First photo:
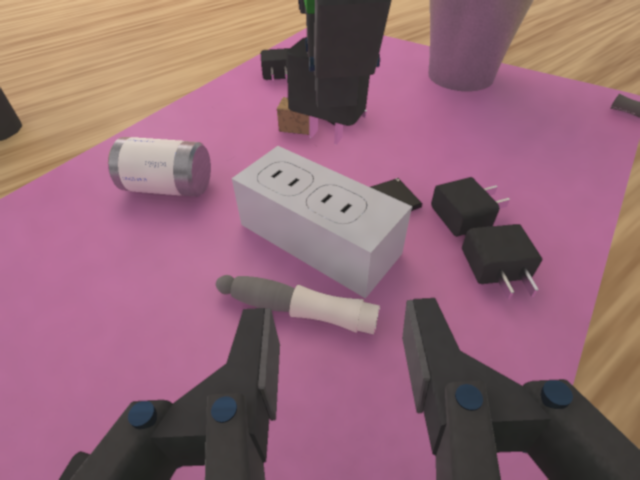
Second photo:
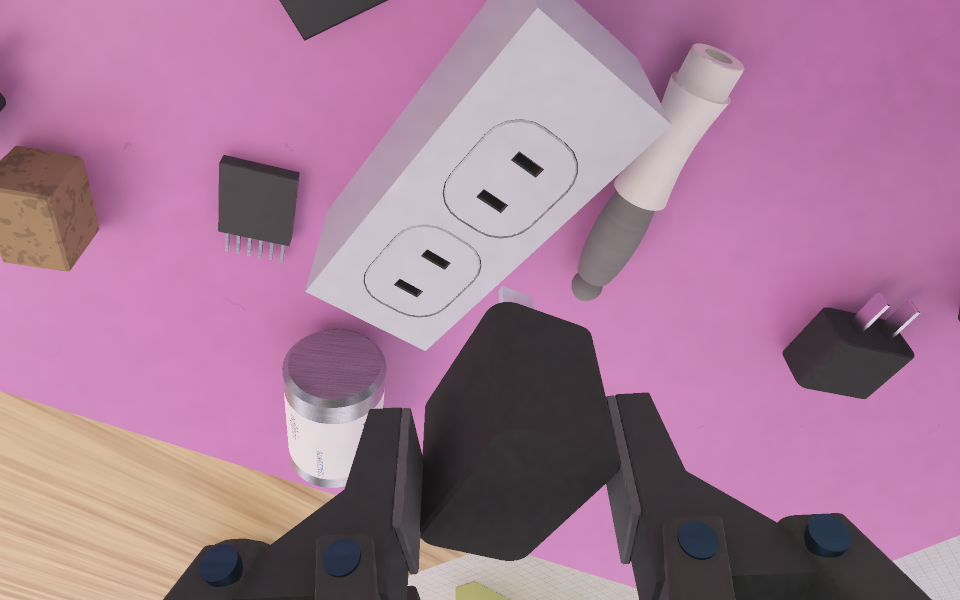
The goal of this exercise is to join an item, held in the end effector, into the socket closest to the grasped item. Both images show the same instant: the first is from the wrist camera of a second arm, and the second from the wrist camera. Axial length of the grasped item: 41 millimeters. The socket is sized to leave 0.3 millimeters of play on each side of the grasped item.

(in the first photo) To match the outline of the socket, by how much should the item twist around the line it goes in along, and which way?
Clockwise, 13°.

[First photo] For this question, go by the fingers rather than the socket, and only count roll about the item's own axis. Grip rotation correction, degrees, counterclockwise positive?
+30°

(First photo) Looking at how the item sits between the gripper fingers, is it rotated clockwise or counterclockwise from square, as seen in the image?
Clockwise

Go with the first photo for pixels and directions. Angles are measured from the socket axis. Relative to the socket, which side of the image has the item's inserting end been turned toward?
Left

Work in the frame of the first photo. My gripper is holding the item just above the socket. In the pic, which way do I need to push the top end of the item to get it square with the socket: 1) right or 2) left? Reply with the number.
2

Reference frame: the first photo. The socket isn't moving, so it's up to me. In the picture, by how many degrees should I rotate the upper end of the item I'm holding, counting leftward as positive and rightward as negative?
2°

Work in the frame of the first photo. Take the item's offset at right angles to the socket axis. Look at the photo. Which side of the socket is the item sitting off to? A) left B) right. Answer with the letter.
A

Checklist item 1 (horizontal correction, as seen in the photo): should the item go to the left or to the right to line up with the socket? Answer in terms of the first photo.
Right

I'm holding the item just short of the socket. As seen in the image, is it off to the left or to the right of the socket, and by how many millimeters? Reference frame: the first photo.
To the left, 5.6 mm

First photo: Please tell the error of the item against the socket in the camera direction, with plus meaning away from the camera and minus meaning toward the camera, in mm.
+3.6 mm
